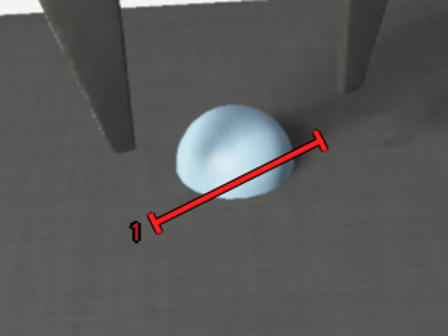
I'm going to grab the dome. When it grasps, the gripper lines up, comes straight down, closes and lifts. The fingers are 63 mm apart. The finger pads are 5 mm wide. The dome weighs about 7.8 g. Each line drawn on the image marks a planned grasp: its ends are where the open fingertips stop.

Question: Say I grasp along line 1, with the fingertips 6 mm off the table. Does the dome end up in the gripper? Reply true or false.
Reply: false
